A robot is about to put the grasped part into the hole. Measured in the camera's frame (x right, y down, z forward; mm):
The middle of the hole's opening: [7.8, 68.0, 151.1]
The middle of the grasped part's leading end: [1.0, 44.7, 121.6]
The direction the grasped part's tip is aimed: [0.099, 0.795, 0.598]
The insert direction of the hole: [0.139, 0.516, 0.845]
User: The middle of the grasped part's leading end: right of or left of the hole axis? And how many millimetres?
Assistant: Left, 1 mm
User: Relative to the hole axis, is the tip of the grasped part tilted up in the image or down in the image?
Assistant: Down
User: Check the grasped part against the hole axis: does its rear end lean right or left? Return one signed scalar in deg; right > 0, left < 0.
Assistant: 2
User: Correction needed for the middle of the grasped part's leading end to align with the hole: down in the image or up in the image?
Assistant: Down
